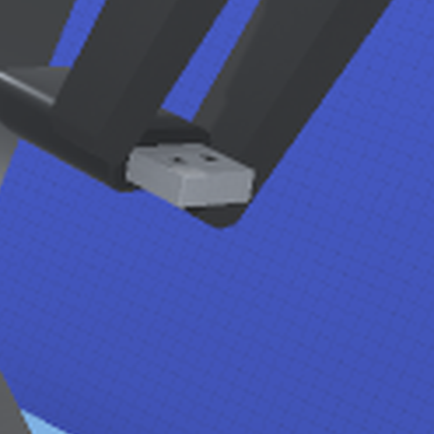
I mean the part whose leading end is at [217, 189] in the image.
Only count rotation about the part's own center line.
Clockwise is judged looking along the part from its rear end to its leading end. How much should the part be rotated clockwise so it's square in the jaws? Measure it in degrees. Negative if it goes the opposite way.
-28
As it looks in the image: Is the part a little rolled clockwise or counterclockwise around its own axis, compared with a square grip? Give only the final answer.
counterclockwise
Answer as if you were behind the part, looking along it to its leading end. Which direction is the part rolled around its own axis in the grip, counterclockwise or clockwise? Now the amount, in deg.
28 deg clockwise
